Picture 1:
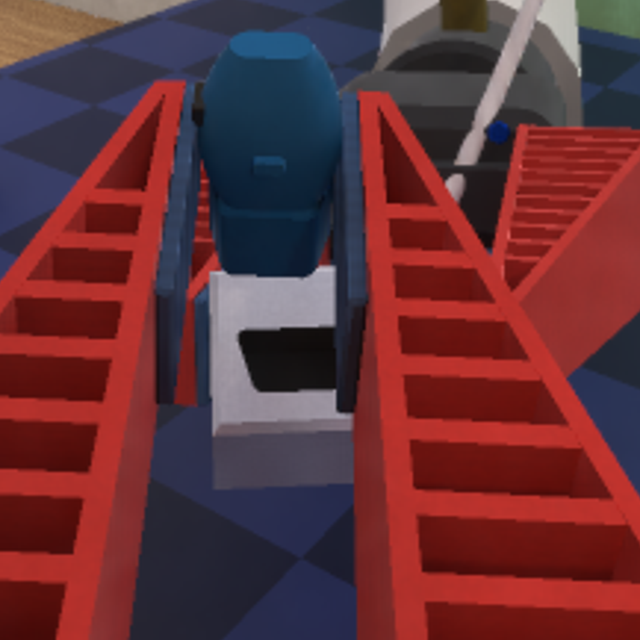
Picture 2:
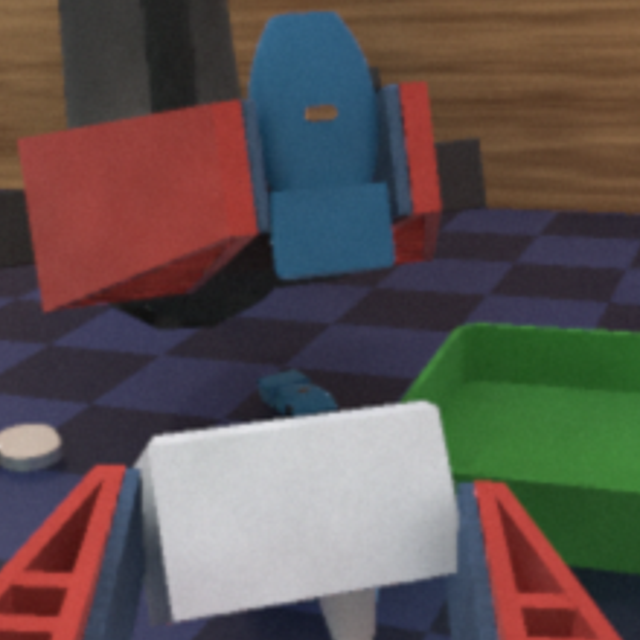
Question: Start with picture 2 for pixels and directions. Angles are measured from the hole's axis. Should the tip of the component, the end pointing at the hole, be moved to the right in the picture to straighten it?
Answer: Yes
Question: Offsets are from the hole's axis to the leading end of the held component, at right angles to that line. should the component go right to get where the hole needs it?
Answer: no
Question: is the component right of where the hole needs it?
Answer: yes
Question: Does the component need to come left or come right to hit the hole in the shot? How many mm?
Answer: Left, 5 mm
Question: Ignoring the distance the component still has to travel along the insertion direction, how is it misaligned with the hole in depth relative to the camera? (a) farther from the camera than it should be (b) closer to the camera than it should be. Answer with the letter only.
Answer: b
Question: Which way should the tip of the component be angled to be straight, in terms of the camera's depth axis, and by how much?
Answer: Toward the camera, 12°
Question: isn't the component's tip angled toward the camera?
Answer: no
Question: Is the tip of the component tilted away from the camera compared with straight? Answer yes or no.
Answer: yes
